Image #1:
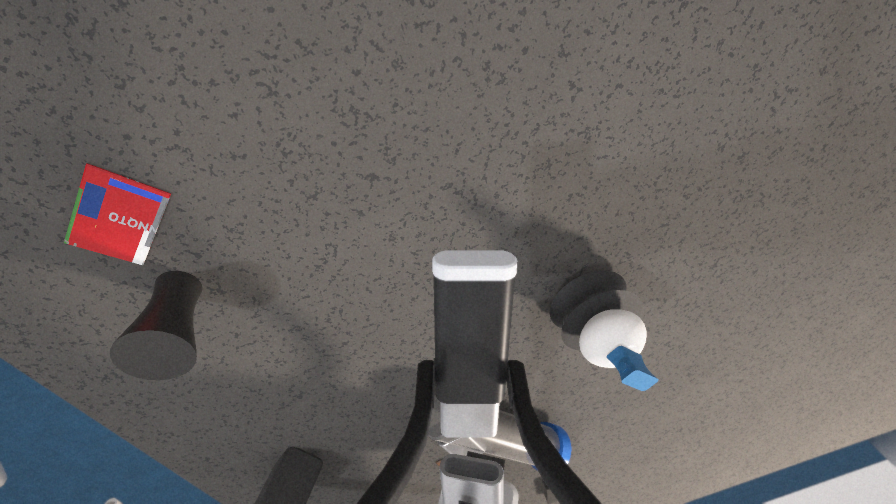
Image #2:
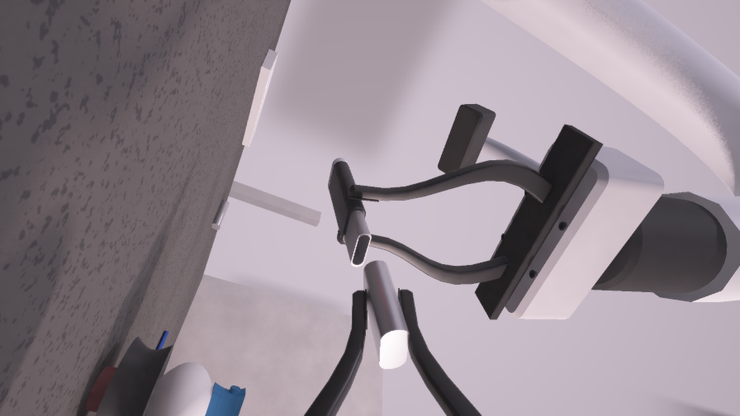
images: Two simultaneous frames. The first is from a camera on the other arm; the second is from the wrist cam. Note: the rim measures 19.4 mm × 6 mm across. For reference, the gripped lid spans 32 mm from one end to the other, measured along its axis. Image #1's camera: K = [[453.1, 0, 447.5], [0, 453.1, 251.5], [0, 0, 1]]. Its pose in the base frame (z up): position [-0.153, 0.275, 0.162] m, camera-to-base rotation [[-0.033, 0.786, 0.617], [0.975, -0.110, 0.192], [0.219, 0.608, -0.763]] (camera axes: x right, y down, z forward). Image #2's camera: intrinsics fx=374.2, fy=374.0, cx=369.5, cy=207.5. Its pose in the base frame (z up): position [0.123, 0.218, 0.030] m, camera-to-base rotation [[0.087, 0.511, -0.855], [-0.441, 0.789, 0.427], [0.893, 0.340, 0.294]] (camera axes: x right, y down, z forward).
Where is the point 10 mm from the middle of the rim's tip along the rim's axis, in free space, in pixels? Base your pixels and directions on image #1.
(468, 449)
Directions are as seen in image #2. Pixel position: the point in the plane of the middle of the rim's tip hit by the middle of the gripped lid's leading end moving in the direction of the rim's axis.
(366, 252)
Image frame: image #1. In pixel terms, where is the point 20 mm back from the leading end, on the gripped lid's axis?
(472, 501)
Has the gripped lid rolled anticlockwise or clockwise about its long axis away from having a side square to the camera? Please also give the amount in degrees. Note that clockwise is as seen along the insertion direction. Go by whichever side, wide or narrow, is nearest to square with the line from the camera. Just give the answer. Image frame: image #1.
anticlockwise, 14°
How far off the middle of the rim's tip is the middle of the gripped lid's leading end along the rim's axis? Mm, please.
17.2 mm
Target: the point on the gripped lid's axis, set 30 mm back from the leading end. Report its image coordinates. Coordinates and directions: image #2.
(392, 345)
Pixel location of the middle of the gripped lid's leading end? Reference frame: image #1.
(471, 468)
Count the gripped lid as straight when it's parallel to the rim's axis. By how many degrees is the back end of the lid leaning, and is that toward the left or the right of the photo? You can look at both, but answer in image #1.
3°, toward the right.
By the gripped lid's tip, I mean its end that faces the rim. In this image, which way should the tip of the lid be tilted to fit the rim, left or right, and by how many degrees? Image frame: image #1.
Right, 3 degrees
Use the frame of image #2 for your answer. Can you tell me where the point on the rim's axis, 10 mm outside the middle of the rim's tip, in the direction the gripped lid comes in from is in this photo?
(365, 265)
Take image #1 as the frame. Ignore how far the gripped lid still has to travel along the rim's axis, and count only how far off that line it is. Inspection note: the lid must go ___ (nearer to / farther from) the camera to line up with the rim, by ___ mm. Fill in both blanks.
Farther from, 2.6 mm
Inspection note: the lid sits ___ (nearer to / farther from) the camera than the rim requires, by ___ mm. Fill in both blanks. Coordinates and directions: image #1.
Nearer to, 2.6 mm
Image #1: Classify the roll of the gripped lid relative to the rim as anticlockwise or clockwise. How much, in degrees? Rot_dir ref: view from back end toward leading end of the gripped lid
anticlockwise, 14°
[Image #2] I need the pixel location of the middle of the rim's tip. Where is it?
(360, 250)
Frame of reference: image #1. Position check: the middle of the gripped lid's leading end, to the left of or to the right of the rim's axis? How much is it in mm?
right, 1.3 mm
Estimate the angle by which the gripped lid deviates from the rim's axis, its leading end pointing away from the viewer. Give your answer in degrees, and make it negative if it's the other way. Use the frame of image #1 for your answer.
-1
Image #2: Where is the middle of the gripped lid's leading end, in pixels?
(375, 280)
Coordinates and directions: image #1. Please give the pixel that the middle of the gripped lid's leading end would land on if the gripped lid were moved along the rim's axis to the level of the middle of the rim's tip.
(472, 436)
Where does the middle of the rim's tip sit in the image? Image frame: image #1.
(468, 430)
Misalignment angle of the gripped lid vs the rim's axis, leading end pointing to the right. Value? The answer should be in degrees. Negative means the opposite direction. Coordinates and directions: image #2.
2
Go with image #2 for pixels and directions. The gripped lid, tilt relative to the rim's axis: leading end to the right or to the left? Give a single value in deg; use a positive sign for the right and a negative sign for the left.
2
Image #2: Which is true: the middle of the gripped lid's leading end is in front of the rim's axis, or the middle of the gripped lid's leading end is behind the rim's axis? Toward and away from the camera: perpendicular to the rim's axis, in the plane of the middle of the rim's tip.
behind
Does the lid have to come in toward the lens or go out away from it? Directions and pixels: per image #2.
in
